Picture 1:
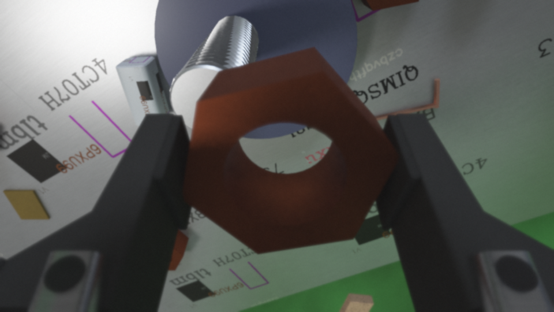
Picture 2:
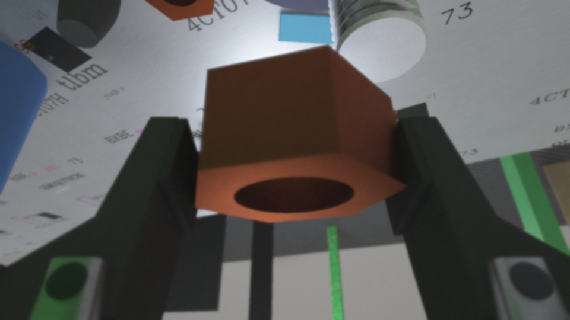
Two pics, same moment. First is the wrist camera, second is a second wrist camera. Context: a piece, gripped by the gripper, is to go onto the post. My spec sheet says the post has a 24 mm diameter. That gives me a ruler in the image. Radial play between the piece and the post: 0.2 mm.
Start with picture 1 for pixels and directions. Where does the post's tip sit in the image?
(207, 103)
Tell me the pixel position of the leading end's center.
(285, 133)
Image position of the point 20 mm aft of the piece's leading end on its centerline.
(284, 178)
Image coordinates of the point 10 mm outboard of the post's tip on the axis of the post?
(200, 118)
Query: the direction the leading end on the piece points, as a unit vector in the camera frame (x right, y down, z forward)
[0.03, -0.51, 0.86]
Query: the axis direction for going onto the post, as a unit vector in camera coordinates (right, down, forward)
[0.00, -0.56, 0.83]
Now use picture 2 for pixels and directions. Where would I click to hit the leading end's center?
(290, 112)
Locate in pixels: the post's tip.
(380, 54)
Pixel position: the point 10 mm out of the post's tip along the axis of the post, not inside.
(386, 84)
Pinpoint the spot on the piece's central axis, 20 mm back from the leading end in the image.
(293, 196)
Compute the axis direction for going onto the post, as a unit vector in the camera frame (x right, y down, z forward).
[0.00, -0.88, 0.47]
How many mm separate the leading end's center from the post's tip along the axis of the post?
19 mm
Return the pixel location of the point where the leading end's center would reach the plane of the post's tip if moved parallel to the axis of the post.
(289, 54)
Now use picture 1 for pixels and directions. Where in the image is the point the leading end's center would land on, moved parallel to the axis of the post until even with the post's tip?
(284, 103)
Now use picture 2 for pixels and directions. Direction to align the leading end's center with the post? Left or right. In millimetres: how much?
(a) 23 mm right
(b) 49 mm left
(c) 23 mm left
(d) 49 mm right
a
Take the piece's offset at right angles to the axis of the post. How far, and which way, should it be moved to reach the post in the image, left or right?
23 mm right
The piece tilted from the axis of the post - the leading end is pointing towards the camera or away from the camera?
towards
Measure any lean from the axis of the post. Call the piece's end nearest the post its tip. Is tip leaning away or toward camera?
toward
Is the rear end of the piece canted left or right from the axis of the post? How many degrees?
right, 1°
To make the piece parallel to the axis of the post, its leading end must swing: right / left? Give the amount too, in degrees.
right, 1°
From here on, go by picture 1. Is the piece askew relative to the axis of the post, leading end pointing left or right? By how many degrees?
right, 3°
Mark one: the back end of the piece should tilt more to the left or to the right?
right
